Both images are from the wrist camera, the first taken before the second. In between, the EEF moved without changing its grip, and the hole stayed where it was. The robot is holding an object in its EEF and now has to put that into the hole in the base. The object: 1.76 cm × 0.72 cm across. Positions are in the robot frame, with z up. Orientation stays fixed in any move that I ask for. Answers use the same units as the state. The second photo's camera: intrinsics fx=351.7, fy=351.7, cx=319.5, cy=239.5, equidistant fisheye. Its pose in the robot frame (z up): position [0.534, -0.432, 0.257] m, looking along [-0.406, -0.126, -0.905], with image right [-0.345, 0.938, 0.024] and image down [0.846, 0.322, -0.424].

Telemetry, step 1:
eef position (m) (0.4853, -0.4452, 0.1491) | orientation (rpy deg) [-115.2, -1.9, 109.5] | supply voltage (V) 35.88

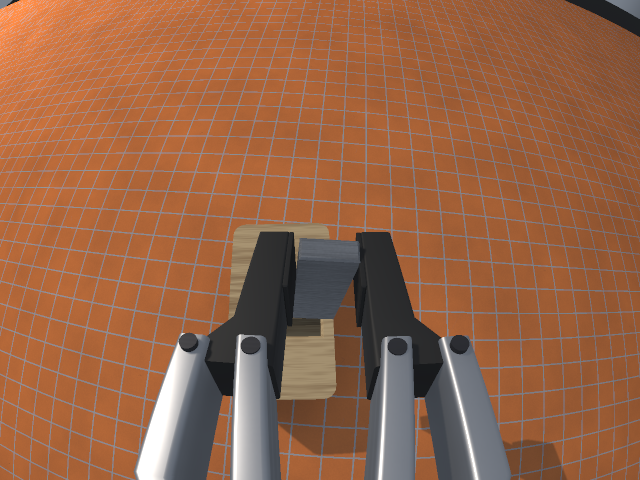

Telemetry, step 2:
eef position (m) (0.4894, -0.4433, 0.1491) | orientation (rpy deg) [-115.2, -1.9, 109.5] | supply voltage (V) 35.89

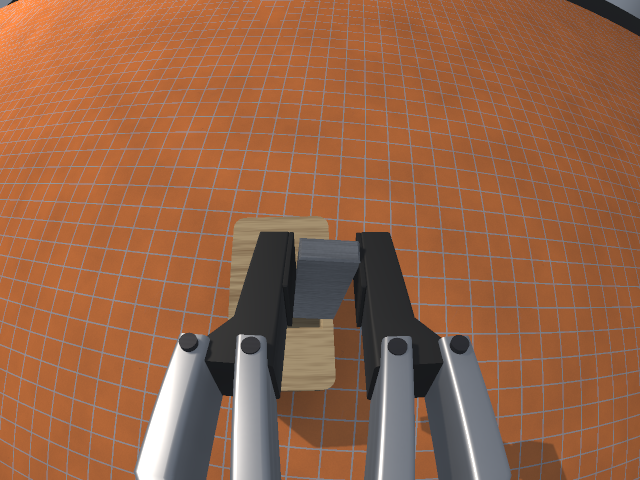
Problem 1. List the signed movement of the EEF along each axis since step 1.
(0.0041, 0.0019, 0.0000)
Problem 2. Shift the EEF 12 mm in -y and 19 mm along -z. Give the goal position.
(0.4894, -0.4553, 0.1301)
